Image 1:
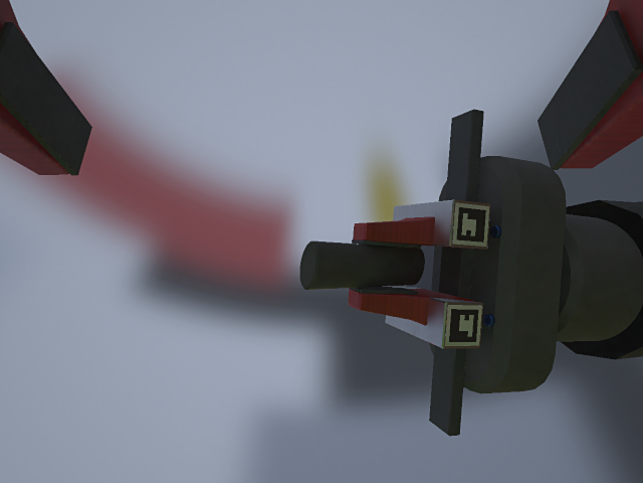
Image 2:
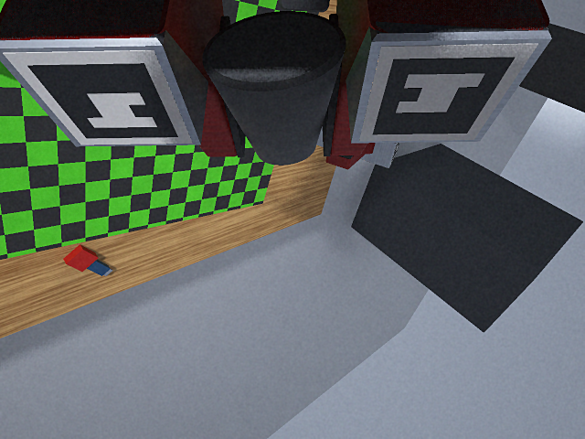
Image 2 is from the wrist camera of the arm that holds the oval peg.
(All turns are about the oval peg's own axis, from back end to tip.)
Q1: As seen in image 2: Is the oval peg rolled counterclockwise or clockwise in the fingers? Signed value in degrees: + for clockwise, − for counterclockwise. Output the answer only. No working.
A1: -8
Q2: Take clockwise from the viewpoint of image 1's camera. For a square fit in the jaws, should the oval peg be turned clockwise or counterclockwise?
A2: Counterclockwise
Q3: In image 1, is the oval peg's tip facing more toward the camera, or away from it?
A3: Toward
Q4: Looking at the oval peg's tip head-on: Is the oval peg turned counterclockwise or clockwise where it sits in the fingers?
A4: Clockwise
